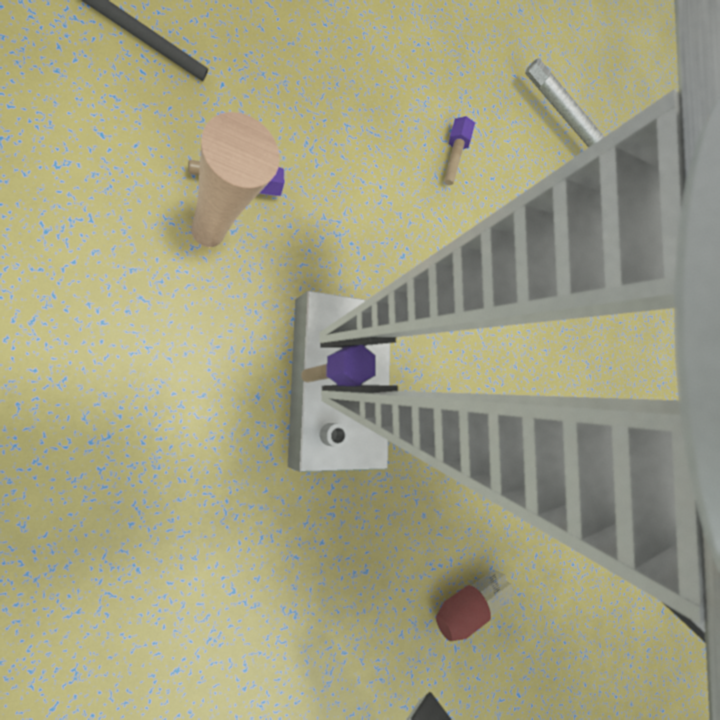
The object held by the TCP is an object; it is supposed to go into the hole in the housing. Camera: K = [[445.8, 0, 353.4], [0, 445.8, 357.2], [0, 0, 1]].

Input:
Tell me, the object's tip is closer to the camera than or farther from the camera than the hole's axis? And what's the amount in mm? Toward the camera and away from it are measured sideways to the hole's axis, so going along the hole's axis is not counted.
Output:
Closer, 12.1 mm
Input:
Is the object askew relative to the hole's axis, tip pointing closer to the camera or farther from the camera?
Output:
Closer
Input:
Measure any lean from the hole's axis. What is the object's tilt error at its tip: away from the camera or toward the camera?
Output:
The tip is off by 6° toward the camera.
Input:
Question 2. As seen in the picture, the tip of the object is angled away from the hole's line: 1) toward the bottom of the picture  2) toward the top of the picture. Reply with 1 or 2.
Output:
1
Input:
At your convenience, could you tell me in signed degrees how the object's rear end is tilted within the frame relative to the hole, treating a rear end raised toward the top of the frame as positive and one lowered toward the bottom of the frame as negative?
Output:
+3°
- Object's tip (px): (307, 375)
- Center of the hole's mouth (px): (338, 435)
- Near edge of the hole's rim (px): (330, 435)
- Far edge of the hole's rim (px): (345, 435)
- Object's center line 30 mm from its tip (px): (355, 364)
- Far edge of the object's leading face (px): (313, 376)
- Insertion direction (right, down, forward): [-0.44, 0.09, 0.89]
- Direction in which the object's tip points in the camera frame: [-0.52, 0.13, 0.84]
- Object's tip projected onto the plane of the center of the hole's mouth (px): (305, 376)
